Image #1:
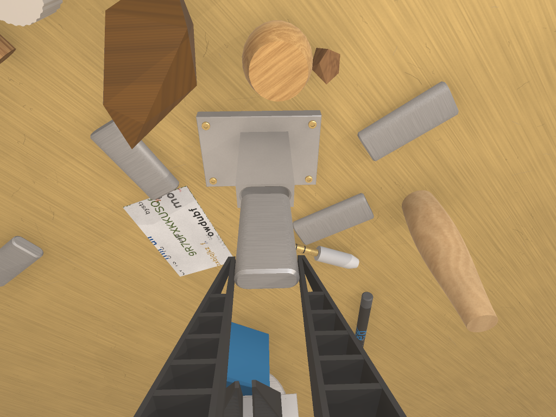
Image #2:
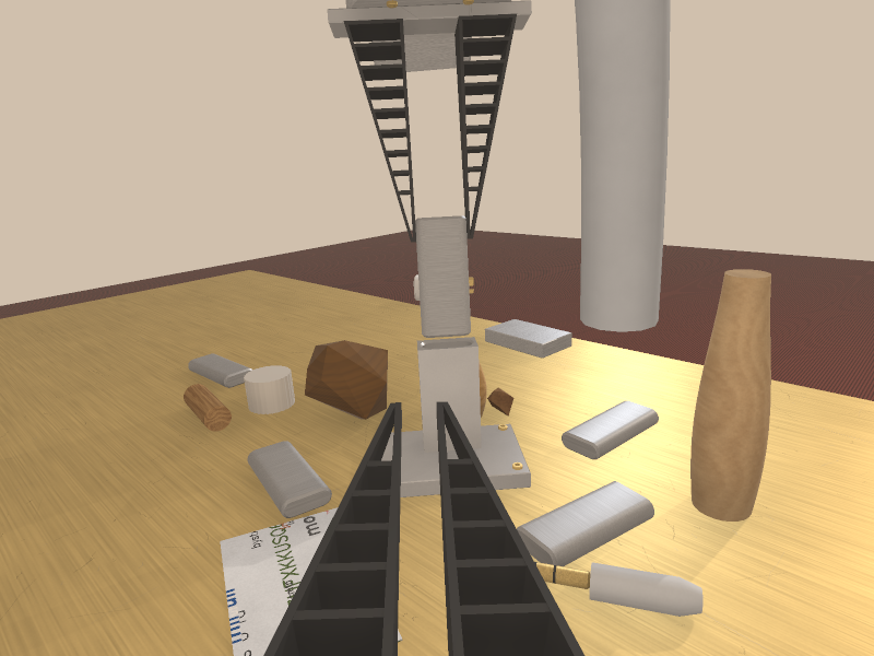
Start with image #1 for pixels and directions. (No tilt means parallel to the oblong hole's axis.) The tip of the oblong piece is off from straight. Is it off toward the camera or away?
away
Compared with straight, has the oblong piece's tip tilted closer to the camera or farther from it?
Farther from the camera.
